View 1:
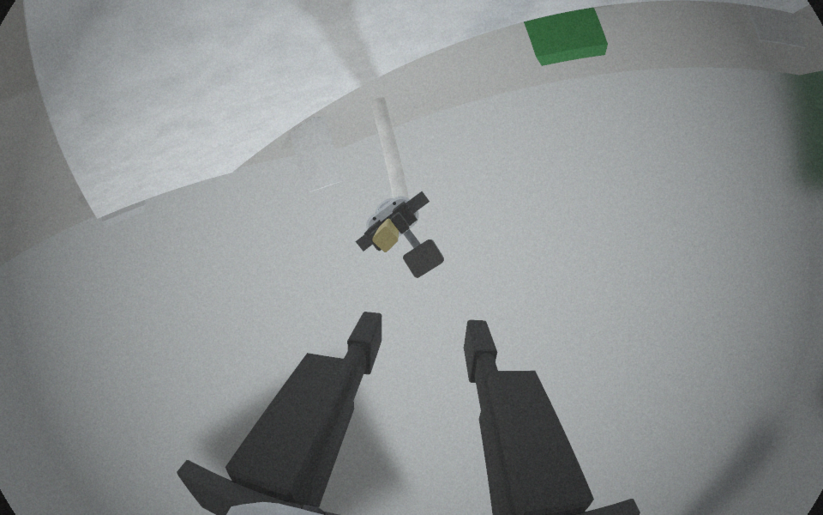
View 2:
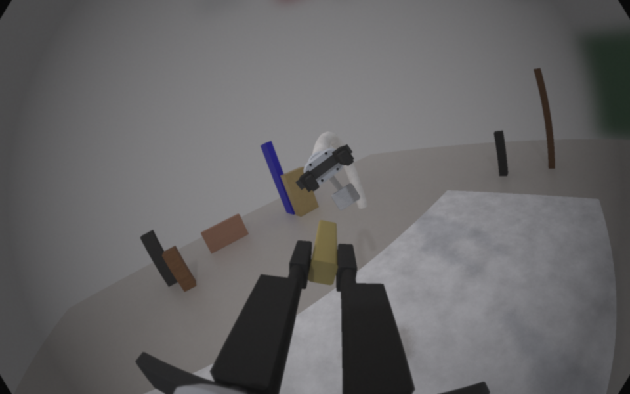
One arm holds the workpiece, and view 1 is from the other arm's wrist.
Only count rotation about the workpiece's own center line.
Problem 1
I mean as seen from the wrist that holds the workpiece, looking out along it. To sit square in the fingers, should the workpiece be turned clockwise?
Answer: No
